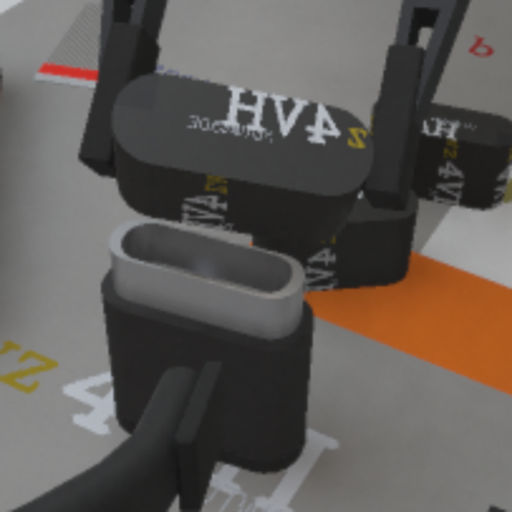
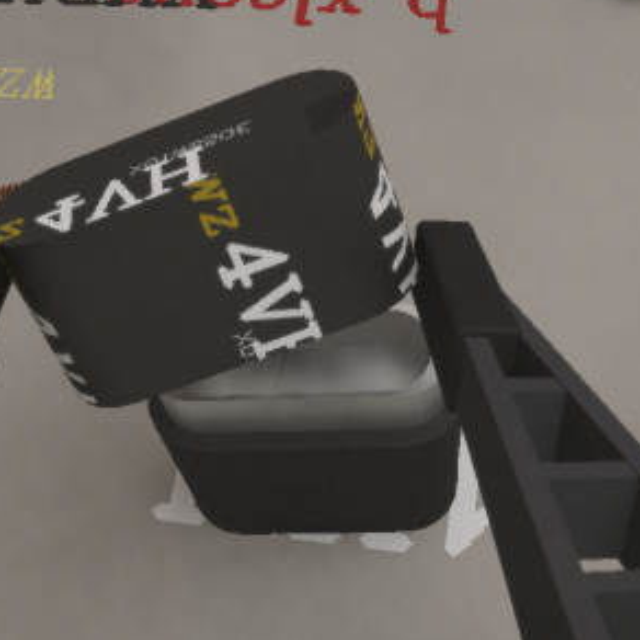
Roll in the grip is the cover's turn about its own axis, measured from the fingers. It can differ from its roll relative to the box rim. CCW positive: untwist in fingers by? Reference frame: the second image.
-6°
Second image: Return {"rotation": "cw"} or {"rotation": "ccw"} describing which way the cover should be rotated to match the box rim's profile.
{"rotation": "cw"}
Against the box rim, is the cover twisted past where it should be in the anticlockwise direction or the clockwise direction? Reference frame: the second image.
anticlockwise
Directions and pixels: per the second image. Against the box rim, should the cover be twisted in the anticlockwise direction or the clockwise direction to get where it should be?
clockwise
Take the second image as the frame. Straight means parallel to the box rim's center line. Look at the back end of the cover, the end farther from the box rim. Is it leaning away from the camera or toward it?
Away
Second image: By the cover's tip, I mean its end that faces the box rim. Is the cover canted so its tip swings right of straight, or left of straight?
Right
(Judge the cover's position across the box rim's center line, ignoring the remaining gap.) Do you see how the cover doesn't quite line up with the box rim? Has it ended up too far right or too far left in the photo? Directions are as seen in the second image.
It's ended up too far left.
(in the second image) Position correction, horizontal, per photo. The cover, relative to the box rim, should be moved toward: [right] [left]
Right
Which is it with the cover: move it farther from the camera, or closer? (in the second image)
Move it farther from the camera, 2 mm.
